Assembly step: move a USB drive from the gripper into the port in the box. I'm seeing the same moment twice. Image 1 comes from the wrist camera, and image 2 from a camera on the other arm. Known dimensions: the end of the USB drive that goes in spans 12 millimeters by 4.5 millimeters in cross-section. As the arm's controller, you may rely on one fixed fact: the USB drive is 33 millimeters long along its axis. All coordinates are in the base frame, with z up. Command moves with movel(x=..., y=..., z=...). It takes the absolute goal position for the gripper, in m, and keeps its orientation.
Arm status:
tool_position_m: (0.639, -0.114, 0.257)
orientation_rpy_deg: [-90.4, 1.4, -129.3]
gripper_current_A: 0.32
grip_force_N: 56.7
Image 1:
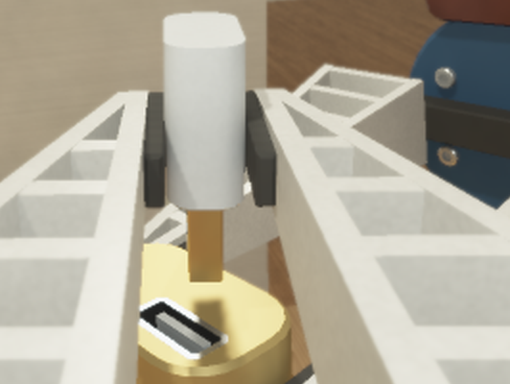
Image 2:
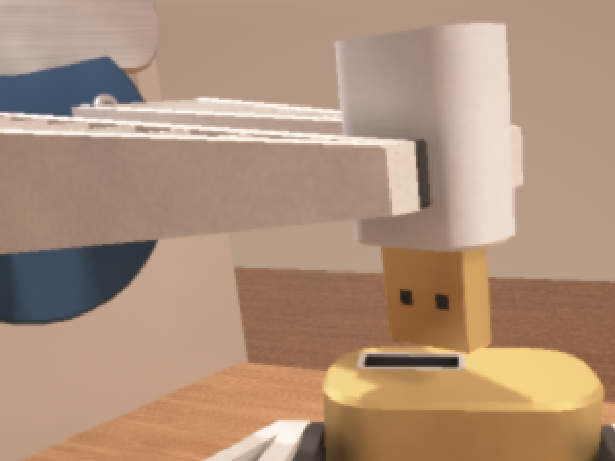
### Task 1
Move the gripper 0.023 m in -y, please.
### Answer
movel(x=0.639, y=-0.137, z=0.257)
